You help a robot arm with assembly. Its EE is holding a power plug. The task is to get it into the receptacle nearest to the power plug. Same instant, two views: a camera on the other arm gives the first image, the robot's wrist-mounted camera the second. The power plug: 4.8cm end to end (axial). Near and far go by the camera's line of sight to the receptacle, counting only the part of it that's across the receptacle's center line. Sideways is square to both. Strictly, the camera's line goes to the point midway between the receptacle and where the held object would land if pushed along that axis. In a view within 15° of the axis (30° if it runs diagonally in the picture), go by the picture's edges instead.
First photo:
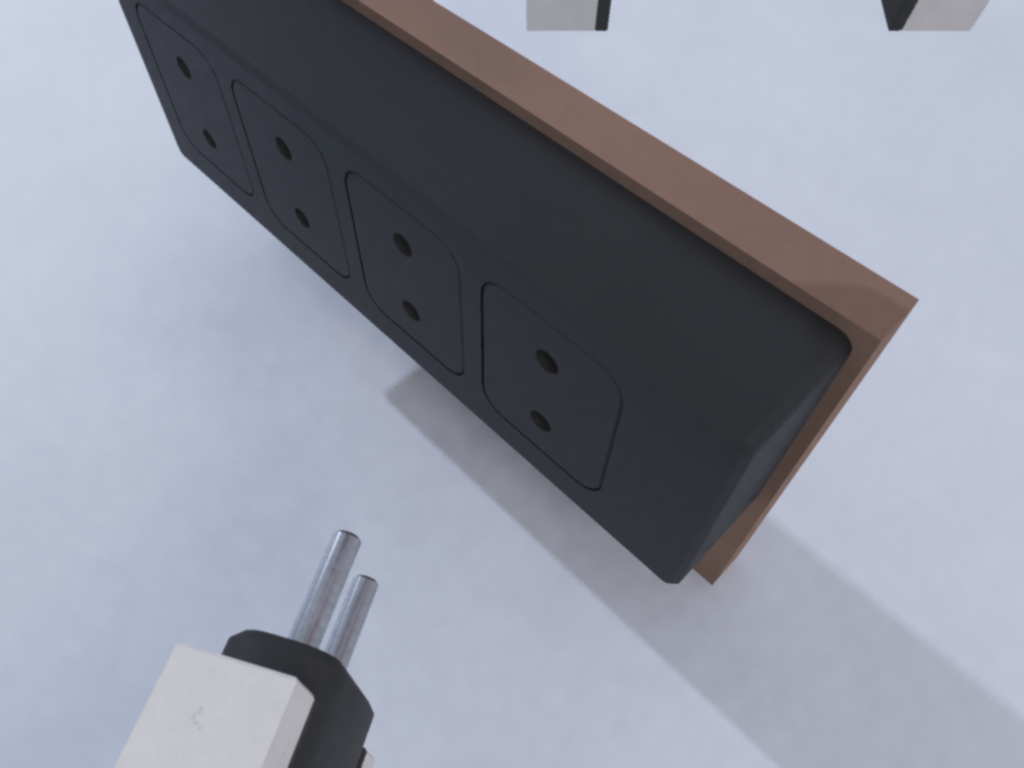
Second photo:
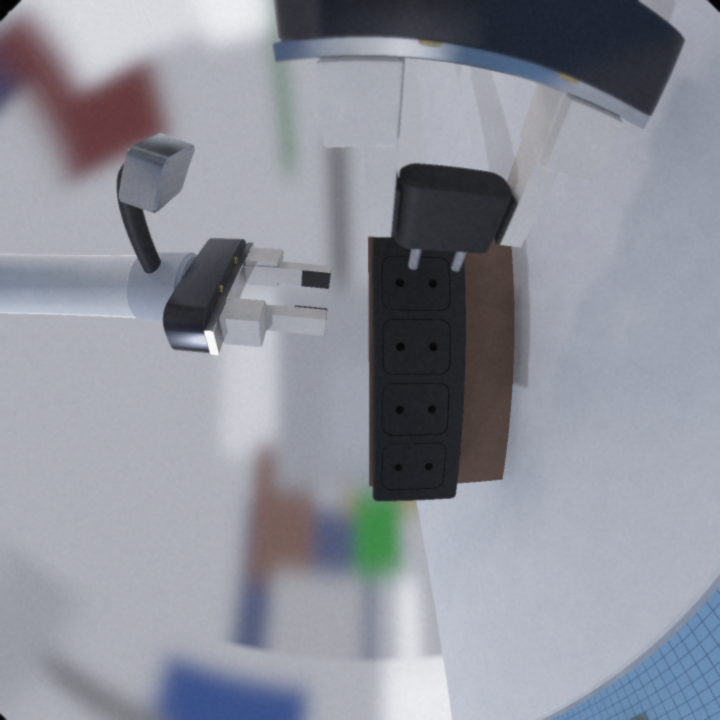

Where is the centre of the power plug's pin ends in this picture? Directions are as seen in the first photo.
[358, 558]

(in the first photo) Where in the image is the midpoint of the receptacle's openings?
[543, 393]

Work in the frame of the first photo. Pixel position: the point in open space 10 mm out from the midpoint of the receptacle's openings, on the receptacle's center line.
[502, 428]

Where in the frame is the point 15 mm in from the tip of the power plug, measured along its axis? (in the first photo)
[319, 655]

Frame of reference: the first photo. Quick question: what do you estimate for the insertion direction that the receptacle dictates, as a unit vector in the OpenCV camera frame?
[0.70, -0.57, 0.42]

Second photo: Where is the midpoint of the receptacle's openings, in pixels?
[416, 282]

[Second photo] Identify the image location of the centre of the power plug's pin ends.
[434, 267]

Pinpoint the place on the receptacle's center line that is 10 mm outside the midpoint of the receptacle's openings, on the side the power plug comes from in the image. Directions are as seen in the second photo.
[419, 279]

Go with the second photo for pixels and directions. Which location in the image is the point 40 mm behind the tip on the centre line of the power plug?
[454, 193]

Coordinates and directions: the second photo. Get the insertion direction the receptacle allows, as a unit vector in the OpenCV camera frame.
[0.02, -0.11, 0.99]

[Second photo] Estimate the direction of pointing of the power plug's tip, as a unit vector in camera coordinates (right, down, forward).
[0.00, 0.40, 0.92]

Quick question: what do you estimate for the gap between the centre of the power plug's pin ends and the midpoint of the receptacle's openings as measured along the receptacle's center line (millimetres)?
41.5 mm

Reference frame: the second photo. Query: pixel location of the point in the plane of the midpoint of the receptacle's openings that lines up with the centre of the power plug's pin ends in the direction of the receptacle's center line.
[420, 282]

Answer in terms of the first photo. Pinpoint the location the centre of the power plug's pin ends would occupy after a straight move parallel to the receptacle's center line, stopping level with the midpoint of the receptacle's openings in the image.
[543, 400]

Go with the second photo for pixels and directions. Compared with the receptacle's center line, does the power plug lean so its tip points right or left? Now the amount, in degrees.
Left, 1 deg

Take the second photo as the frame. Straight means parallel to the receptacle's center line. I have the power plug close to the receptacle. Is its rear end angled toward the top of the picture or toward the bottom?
Top

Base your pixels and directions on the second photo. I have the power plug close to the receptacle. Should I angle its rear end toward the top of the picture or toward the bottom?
Bottom

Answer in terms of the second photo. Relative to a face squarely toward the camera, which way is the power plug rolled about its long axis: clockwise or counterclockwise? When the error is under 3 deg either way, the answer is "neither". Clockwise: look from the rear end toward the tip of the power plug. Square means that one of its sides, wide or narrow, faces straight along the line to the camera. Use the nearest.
Counterclockwise

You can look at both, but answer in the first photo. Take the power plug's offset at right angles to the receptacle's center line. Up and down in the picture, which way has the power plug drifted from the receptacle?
Down

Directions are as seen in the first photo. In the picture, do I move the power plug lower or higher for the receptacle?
Move it higher in the picture.

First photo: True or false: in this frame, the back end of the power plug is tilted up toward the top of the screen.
False

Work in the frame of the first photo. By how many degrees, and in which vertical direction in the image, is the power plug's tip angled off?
28° up
